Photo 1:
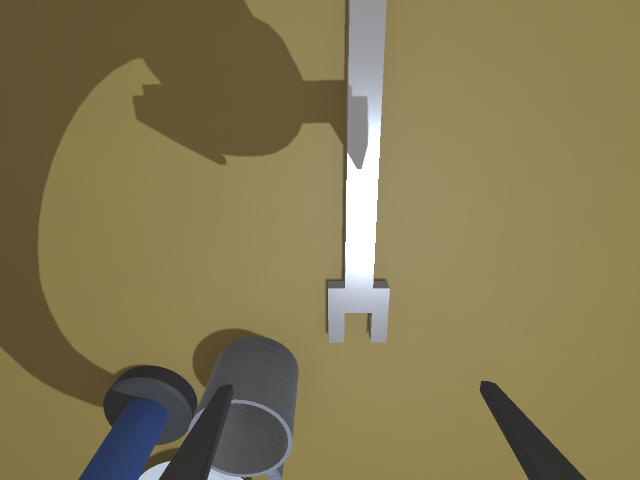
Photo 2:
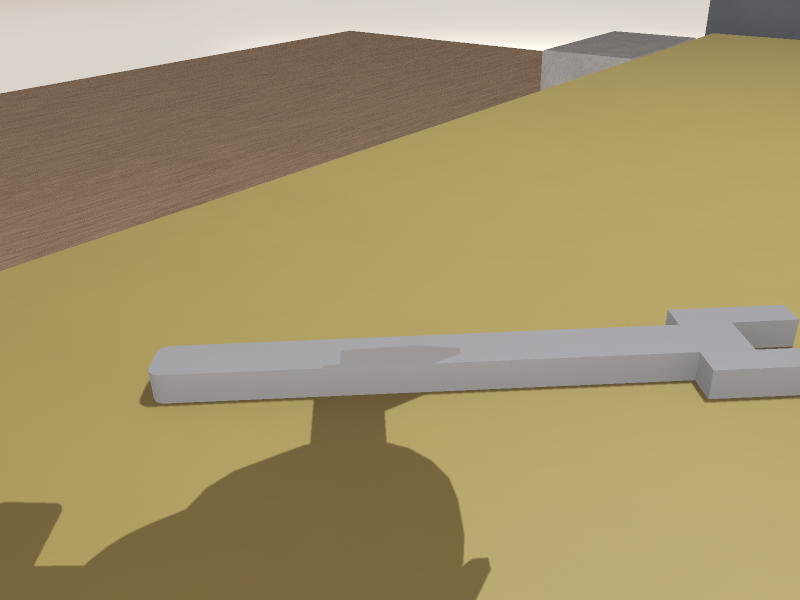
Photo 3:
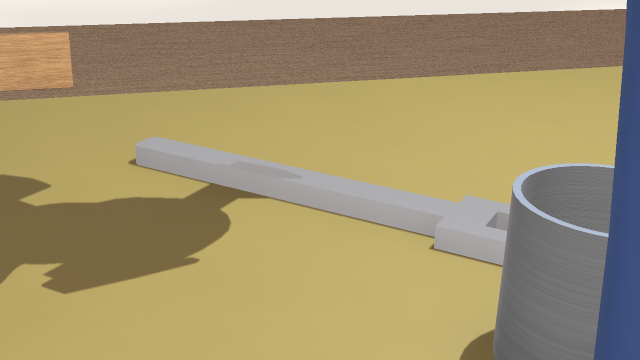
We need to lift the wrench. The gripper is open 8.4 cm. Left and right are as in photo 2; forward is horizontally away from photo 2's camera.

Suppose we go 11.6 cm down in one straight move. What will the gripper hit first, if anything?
Nothing
